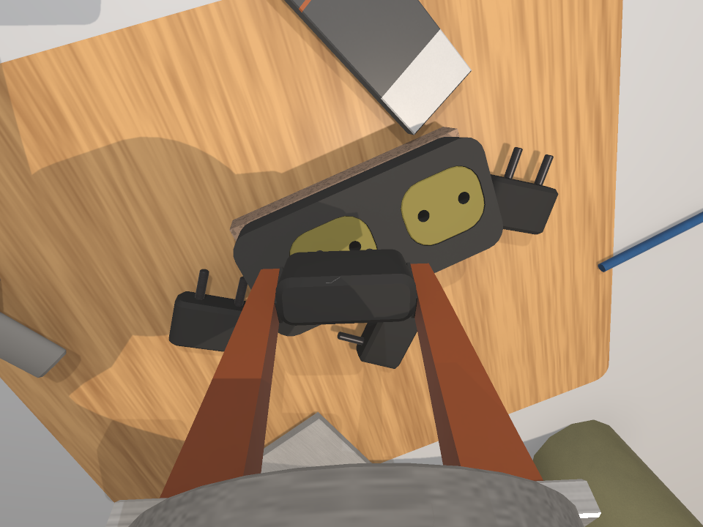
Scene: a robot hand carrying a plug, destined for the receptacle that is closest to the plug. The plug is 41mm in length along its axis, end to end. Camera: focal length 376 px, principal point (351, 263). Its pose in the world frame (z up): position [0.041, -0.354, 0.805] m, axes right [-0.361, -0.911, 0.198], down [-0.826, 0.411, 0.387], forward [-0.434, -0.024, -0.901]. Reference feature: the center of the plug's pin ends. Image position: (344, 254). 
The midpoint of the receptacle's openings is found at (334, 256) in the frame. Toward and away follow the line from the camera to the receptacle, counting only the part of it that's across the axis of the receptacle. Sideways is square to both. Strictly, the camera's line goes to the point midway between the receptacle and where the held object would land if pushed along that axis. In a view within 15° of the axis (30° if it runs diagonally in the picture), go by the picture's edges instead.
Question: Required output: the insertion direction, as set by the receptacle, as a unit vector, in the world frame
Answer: [-0.08, 0.00, -1.00]
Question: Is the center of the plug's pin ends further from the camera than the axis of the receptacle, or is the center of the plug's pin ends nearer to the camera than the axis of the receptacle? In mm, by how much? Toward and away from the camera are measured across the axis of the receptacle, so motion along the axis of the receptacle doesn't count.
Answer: Nearer, 4.1 mm
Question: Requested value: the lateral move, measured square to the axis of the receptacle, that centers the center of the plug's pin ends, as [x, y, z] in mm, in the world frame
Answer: [-4.2, 4.0, 0.3]
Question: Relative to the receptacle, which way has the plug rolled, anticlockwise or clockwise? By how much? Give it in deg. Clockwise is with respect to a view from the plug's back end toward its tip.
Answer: Clockwise, 20.6°
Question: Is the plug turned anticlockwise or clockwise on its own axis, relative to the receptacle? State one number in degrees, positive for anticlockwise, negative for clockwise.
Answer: -20.6
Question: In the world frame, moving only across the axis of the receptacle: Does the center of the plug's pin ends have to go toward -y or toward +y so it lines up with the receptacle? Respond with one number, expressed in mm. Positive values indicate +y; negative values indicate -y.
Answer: 4.0
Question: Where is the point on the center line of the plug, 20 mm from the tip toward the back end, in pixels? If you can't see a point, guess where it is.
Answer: (345, 274)
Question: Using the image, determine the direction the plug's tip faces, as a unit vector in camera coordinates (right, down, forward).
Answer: [-0.03, -0.36, 0.93]
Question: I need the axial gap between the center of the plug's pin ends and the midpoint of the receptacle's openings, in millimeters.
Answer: 14.9 mm
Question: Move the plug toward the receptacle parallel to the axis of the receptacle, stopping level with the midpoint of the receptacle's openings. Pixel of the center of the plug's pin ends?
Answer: (339, 243)
